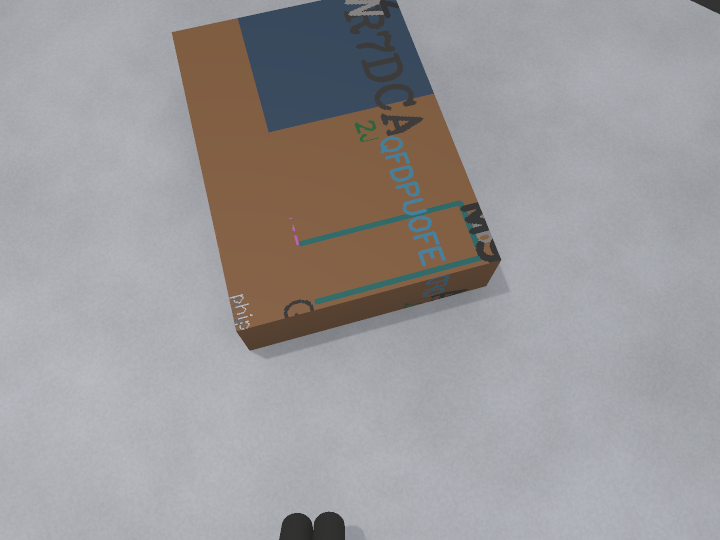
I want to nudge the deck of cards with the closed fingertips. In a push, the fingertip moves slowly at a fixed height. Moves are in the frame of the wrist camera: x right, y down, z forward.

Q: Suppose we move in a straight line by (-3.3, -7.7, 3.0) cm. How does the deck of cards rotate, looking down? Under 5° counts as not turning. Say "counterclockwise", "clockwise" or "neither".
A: clockwise

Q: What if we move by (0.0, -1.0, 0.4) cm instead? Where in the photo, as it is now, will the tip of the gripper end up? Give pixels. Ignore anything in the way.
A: (315, 477)
